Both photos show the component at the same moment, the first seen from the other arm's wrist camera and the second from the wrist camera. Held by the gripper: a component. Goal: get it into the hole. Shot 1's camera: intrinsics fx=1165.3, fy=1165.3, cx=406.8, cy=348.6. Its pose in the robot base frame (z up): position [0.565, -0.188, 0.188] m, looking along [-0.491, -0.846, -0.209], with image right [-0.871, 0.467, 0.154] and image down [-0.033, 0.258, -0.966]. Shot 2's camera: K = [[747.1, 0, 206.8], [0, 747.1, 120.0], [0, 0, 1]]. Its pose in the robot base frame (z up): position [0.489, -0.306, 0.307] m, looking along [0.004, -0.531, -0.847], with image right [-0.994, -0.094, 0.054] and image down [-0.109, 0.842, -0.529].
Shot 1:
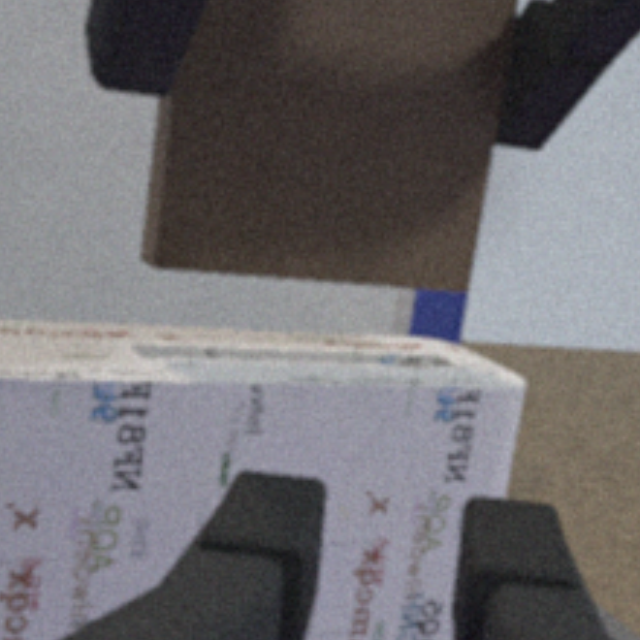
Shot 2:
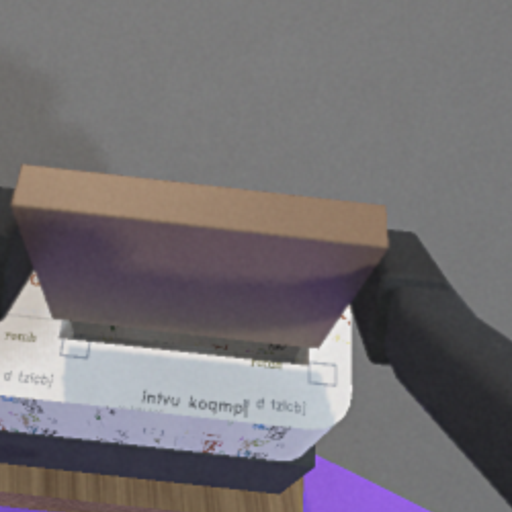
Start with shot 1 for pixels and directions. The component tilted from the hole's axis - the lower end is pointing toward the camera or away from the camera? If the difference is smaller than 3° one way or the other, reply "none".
none
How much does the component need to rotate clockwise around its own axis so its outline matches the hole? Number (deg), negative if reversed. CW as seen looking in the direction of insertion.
0
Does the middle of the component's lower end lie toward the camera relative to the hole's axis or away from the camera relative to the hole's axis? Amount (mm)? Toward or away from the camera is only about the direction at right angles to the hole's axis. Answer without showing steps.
0.0 mm
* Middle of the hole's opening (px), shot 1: (302, 356)
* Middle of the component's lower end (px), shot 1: (313, 277)
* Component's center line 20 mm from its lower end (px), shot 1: (332, 149)
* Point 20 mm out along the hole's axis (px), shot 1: (320, 231)
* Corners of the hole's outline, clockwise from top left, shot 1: (128, 344), (437, 355), (458, 366), (141, 357)
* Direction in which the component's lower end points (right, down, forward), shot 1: [-0.16, 0.97, 0.20]
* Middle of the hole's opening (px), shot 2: (185, 335)
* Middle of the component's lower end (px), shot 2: (187, 317)
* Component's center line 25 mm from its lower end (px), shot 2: (193, 272)
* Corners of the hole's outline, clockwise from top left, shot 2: (64, 305), (309, 332), (309, 366), (58, 338)
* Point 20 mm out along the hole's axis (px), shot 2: (188, 306)
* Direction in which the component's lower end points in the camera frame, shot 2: [-0.06, 0.53, 0.84]
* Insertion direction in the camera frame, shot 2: [-0.05, 0.53, 0.85]
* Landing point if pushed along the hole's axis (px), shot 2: (185, 335)
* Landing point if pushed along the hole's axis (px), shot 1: (302, 356)
